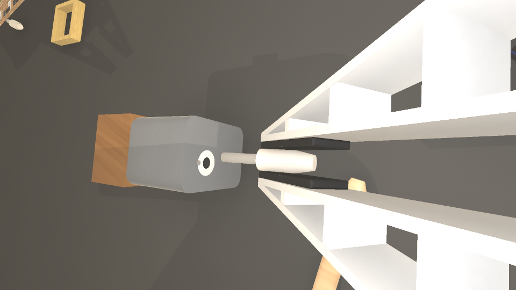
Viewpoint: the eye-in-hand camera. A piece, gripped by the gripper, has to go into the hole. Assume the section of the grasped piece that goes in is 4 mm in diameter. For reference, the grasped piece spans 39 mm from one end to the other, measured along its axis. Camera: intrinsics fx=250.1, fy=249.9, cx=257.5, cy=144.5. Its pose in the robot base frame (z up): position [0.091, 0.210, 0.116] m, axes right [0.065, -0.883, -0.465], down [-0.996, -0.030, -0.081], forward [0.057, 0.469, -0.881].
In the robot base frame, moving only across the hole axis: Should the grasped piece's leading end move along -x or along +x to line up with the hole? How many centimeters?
0.29 cm -x
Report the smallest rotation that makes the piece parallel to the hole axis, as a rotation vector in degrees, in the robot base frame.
[0, 0, 0]
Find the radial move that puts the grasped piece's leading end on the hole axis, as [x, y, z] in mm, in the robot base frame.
[-2.9, 0.0, 4.3]
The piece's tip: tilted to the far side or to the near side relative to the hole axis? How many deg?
0 degrees
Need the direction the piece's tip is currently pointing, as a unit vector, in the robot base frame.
[0.00, 1.00, 0.00]
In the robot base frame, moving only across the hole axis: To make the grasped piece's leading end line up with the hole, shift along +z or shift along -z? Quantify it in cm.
0.43 cm +z
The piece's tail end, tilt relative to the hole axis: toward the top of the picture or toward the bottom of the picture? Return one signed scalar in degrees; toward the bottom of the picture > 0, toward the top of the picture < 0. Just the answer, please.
0
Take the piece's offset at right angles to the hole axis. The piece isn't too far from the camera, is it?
Yes, it is.
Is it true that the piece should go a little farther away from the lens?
No
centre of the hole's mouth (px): (206, 163)
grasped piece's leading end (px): (222, 157)
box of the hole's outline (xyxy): [202, 157, 210, 168]
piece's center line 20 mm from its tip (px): (265, 159)
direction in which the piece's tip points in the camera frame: [-0.88, -0.03, 0.47]
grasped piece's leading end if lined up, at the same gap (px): (215, 163)
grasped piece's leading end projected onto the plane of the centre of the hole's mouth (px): (213, 156)
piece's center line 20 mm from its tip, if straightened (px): (265, 159)
